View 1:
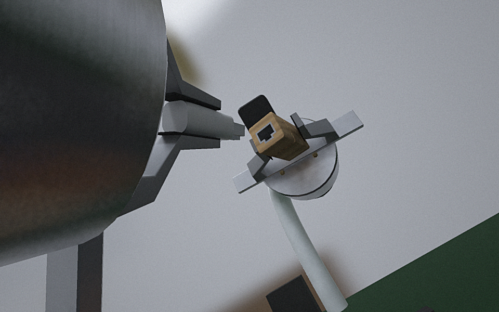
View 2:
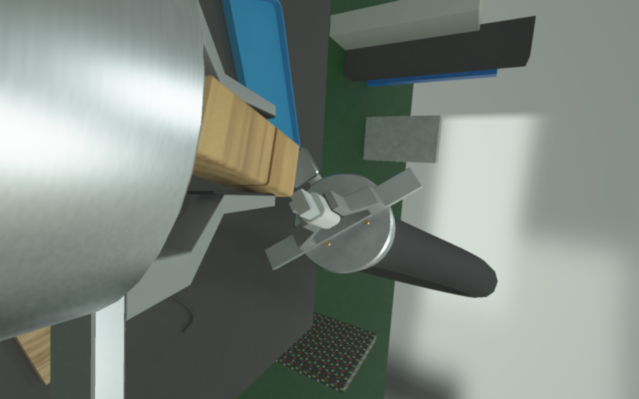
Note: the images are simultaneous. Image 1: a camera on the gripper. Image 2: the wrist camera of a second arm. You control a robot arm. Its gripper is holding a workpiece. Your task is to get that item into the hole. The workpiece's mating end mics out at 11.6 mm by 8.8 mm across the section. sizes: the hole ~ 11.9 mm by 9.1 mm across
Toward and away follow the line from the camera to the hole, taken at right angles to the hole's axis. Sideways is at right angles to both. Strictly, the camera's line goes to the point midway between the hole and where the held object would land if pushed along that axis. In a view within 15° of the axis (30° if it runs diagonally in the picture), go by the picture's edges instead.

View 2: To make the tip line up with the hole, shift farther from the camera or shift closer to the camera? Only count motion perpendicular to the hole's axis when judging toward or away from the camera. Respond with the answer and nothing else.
Farther
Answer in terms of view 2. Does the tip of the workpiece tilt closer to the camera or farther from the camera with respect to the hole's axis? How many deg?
9° closer
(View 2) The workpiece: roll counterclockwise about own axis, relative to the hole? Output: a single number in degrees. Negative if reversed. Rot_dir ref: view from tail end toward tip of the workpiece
-33
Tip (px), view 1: (236,131)
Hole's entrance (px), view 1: (265,132)
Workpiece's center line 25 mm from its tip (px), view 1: (211,125)
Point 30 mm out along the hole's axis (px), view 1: (238,121)
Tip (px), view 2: (300,202)
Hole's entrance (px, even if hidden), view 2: (274,171)
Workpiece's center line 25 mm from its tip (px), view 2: (316,210)
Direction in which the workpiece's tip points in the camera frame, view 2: [-0.29, -0.19, -0.94]
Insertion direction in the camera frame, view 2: [-0.43, -0.24, -0.87]
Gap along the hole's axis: 22 mm
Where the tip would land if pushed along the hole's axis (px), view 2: (273,189)
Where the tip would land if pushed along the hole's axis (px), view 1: (256,138)
